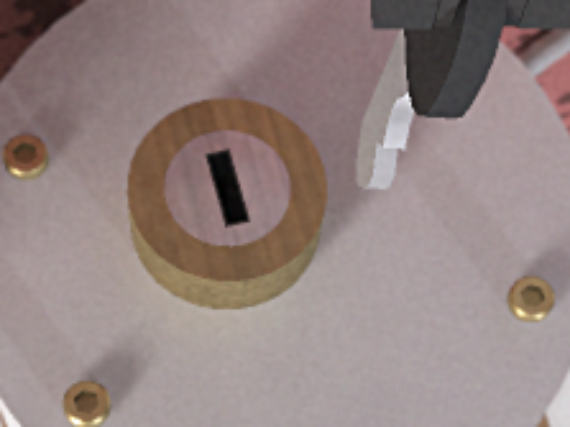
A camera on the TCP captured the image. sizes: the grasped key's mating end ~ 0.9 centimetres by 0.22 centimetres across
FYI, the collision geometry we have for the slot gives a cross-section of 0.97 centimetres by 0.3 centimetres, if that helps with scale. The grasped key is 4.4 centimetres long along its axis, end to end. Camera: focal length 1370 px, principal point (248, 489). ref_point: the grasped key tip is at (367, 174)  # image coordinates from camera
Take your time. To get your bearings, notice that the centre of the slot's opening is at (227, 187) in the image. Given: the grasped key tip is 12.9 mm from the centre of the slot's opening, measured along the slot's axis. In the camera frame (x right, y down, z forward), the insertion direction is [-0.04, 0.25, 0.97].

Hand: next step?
Swing the grasped key's tail end 5° left and 2° to the near side, pivoting on its tip. Roll it 14° counterclockwise, as seen from its tail end. Move the grasped key 15.4 mm left and 2.4 mm to the far side. Then slide it straight in.
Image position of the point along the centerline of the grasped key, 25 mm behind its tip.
(427, 42)
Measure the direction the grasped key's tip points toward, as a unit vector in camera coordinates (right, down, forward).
[-0.14, 0.27, 0.95]
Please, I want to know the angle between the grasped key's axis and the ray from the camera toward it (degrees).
31°
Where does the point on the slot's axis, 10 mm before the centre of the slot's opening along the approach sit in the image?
(229, 146)
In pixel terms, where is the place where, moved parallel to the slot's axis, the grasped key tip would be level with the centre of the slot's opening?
(353, 226)
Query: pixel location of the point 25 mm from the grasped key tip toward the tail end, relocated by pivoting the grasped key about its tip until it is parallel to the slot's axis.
(400, 46)
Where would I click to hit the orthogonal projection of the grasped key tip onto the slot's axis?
(230, 133)
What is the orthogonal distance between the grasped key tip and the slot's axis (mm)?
15.6 mm
